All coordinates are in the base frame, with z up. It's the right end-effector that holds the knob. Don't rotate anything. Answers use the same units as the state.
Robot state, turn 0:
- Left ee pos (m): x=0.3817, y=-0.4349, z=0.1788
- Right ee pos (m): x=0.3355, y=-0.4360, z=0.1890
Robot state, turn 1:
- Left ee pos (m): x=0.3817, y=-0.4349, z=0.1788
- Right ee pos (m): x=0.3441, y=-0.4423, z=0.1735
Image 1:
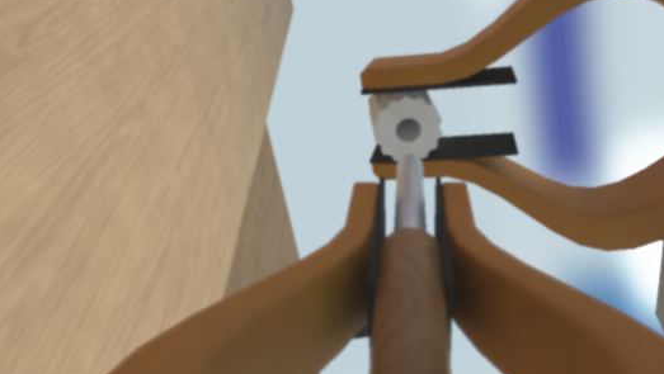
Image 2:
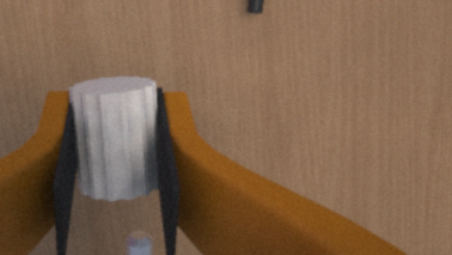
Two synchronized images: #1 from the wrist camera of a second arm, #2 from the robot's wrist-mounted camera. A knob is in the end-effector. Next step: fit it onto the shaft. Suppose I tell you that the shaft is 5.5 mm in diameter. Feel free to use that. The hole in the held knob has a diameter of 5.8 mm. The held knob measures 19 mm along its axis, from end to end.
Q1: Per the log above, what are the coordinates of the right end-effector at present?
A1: x=0.3441, y=-0.4423, z=0.1735

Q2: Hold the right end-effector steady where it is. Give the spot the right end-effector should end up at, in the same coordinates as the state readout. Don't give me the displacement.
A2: x=0.3441, y=-0.4423, z=0.1735
